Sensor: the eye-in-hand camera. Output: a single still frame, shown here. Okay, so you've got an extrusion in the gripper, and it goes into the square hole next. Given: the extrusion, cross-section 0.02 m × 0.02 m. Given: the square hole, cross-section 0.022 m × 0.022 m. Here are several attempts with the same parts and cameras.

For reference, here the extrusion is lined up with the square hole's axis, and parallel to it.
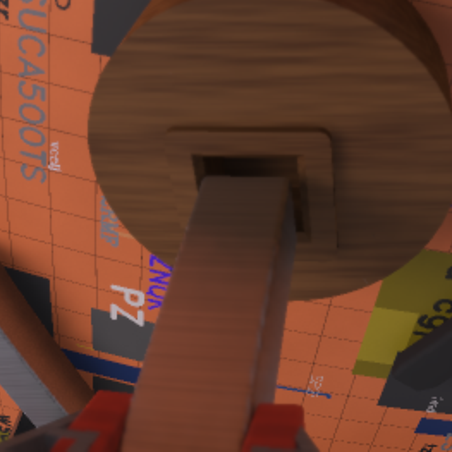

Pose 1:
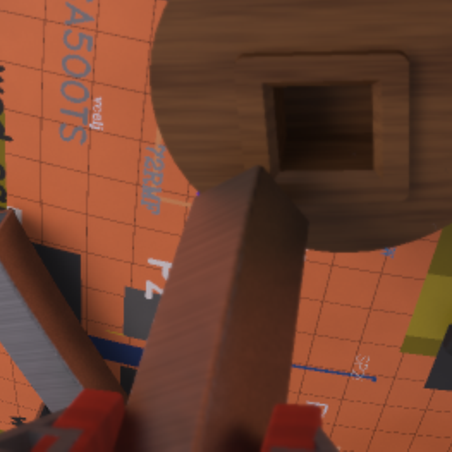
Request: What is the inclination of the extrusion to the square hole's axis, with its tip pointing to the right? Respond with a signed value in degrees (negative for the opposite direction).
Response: 1

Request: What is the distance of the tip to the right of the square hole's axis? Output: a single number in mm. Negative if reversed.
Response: -13.4

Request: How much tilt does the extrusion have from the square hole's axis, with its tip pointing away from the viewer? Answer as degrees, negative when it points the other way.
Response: -4

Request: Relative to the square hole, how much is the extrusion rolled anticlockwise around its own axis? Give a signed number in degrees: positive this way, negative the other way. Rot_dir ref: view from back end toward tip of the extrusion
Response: 31

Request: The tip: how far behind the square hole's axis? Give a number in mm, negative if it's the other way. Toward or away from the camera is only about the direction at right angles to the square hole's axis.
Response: 19.7

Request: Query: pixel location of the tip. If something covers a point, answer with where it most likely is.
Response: [251, 212]
